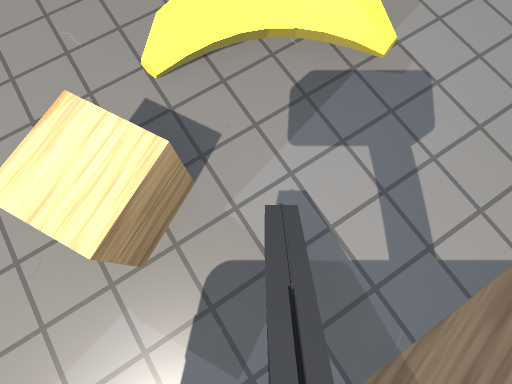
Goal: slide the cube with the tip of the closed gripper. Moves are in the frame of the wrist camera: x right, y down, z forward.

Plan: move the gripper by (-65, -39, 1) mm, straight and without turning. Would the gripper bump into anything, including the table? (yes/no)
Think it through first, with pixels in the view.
Path of the gripper's tip: (280, 222) to (100, 113)
Height above the table: 14 mm to 25 mm
After 34 mm, a finger hits the cube at (177, 156).
Answer: yes

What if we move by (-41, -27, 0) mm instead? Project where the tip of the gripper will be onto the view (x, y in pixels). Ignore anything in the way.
(164, 147)

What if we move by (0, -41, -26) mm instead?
(287, 79)

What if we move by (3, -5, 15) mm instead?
(285, 205)

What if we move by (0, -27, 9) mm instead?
(278, 148)

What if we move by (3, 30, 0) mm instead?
(287, 306)
